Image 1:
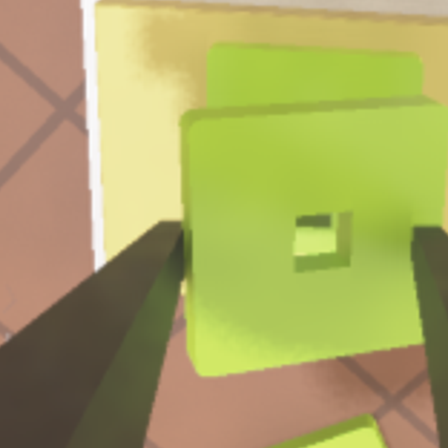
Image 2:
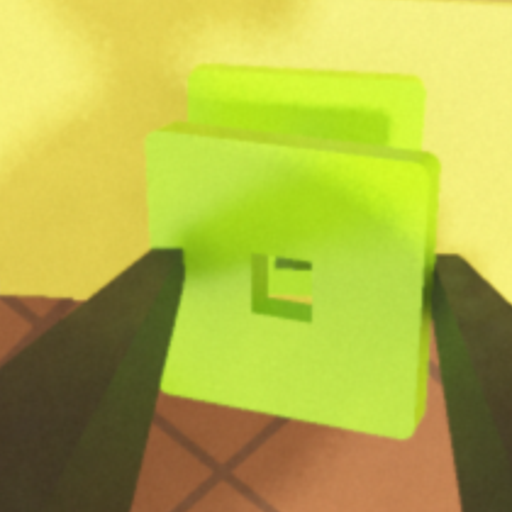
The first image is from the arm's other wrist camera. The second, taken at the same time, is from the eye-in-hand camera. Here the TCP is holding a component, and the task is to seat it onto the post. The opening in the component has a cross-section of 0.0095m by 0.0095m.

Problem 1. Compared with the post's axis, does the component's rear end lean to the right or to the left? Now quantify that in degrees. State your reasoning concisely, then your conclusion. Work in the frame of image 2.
Leading end at (298, 272)
10 mm back along its center line: (272, 296)
If it were straight, that would be at (296, 299)
The difference has a component of 24.3 px to the left
At about 7.1 px/mm, that's 24.3 / 7.1 = 3.4 mm
Its rear end leans asin(3.4 / 10) = 20° that way, so its leading end points to the right
Answer: Left, 20°
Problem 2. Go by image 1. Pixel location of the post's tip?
(310, 206)
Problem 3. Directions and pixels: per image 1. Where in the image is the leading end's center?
(309, 227)
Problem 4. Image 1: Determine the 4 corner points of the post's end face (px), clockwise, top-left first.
(288, 184), (333, 186), (331, 228), (287, 226)
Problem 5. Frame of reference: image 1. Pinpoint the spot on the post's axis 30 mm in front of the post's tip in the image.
(308, 275)
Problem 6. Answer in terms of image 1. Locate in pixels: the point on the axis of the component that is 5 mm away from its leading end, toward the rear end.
(320, 238)
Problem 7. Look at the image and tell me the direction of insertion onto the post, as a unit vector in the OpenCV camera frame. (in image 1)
[-0.03, -0.40, 0.92]
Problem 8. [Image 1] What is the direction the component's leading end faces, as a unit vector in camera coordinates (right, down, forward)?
[-0.37, -0.39, 0.84]
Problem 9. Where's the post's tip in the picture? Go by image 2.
(299, 247)
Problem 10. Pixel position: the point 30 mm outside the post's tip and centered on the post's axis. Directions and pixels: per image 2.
(294, 327)
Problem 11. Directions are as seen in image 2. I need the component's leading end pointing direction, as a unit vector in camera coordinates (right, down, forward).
[0.31, -0.37, 0.87]
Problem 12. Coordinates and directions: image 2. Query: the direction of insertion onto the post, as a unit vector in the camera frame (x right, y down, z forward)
[-0.03, -0.41, 0.91]
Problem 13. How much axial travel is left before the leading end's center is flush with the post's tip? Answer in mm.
10.4 mm
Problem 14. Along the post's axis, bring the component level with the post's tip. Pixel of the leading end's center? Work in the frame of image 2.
(299, 247)
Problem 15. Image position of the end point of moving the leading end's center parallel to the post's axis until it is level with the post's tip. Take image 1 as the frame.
(310, 206)
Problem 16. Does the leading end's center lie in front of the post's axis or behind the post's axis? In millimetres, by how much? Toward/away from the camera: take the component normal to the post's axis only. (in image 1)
0.0 mm
